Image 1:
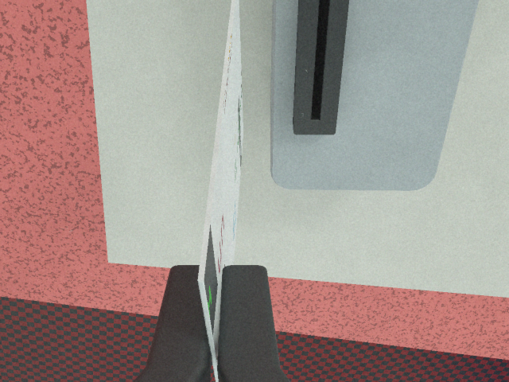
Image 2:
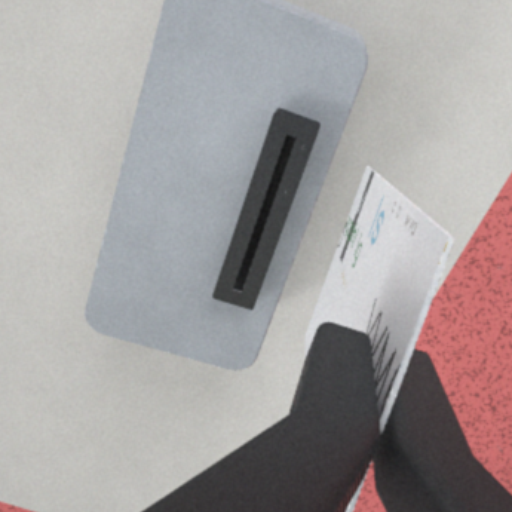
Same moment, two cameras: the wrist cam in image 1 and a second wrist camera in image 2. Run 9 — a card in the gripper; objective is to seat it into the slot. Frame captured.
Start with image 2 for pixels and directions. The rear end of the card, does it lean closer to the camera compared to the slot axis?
Yes
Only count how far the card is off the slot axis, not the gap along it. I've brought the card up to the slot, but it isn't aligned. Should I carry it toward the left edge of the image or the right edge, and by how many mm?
The left edge, 24.3 mm
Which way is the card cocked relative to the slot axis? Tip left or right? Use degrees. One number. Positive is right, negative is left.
-3
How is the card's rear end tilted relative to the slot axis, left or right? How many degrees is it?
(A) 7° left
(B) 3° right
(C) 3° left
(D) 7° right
B
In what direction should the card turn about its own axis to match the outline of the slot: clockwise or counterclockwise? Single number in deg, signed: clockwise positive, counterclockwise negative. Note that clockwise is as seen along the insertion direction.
0
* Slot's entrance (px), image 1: (321, 38)
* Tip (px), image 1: (239, 64)
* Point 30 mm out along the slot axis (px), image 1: (330, 83)
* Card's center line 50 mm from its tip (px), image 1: (227, 202)
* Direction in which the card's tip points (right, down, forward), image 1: [0.04, -0.77, 0.63]
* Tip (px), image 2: (337, 251)
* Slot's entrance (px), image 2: (263, 217)
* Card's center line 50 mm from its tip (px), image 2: (353, 319)
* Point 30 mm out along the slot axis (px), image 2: (242, 264)
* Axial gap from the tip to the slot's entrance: 12.5 mm
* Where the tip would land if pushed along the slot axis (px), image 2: (338, 233)
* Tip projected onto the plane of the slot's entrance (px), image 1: (241, 47)
